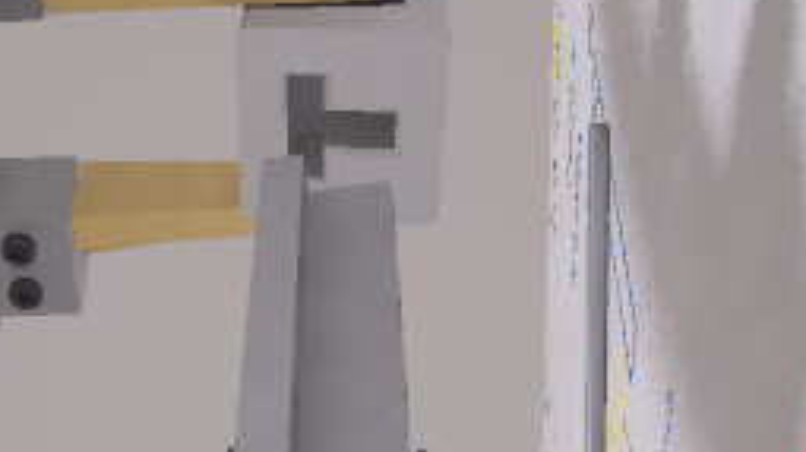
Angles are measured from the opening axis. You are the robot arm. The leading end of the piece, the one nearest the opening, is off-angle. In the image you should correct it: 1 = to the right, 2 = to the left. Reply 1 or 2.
1
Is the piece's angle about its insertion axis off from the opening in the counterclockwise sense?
Yes.
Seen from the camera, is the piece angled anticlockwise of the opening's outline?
Yes
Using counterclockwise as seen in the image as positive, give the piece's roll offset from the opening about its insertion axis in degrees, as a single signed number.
8
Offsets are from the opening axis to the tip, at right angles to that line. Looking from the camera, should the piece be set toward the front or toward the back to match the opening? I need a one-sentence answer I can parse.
It should be set toward the back.
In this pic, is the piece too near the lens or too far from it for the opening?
Too near
